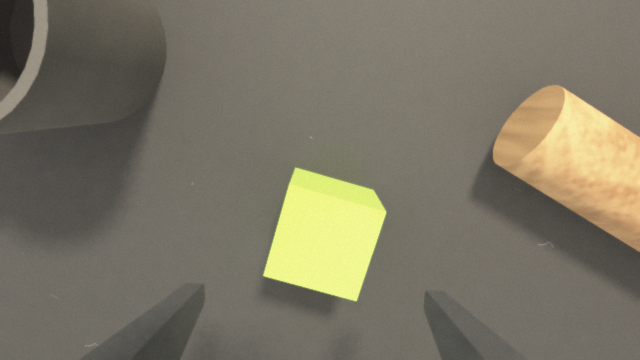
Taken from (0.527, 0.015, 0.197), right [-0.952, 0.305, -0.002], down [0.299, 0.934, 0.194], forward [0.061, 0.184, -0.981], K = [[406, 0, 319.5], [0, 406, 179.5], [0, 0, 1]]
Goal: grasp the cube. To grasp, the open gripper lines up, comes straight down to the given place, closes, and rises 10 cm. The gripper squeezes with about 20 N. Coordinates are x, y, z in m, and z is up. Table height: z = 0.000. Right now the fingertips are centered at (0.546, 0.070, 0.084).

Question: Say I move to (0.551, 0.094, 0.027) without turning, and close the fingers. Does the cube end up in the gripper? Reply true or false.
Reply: false

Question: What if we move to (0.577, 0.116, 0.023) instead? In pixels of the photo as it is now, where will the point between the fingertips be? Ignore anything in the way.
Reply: (283, 339)

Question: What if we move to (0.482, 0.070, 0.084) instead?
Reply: (525, 233)

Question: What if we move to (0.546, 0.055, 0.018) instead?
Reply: (306, 198)

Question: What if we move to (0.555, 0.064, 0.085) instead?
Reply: (280, 290)

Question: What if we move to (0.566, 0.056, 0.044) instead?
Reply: (258, 232)

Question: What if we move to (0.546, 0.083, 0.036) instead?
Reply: (326, 270)

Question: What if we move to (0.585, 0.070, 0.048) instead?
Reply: (222, 279)

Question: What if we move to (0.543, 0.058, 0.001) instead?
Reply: (315, 193)
